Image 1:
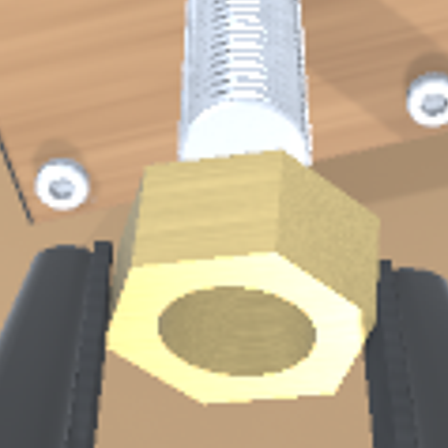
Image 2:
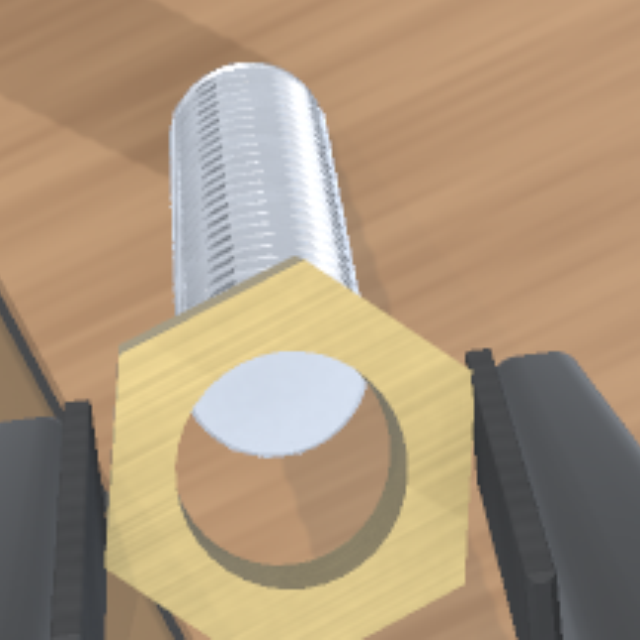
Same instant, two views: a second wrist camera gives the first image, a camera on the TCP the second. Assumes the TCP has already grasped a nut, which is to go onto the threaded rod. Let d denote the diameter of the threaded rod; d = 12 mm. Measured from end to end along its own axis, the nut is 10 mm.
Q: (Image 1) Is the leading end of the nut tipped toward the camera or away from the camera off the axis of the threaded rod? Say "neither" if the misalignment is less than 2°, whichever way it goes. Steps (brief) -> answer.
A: Leading end at x=246, y=229
10 mm back along its center line: x=237, y=330
If it were straight, that would be at x=246, y=300
The difference has a component of 35.1 px away from the camera
At about 10.54 px/mm, that's 35.1 / 10.54 = 3.3 mm
Its tail end leans asin(3.3 / 10) = 19° that way, so its leading end points toward the camera
Answer: toward
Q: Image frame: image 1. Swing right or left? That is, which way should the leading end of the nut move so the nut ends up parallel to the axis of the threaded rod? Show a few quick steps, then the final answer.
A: Leading end at x=246, y=229
10 mm back along its center line: x=237, y=330
If it were straight, that would be at x=246, y=300
The difference has a component of 10.0 px left
At about 12.94 px/mm, that's 10.0 / 12.94 = 0.8 mm
Its tail end leans asin(0.8 / 10) = 5° that way, so its leading end points right
Answer: left
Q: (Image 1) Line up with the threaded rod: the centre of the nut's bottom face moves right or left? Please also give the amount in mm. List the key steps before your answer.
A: Leading end at x=246, y=229, threaded rod at x=244, y=159
Gap along the axis ≈ 11.3 mm
Pushed straight on, it lands at x=246, y=159
Its miss has a component of 1.6 px right
Scale that way ≈ 11.38 px/mm
Offset = 1.6 / 11.38 = 0.1 mm
Answer: left, 0.1 mm
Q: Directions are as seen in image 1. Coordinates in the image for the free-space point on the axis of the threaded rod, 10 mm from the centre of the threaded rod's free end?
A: x=244, y=220
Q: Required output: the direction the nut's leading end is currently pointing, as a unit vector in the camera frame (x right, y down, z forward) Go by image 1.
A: [0.08, -0.75, 0.65]
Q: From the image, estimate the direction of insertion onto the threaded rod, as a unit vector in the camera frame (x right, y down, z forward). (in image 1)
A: [0.00, -0.49, 0.87]
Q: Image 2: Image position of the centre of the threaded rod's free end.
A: x=274, y=371
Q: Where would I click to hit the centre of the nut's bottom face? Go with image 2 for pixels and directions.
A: x=281, y=452
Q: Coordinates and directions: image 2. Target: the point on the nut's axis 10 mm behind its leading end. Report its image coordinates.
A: x=291, y=469
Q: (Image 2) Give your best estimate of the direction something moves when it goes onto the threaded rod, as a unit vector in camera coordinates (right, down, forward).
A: [-0.09, -0.23, 0.97]
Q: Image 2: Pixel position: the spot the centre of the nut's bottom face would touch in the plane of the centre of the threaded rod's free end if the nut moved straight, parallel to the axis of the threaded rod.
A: x=272, y=371
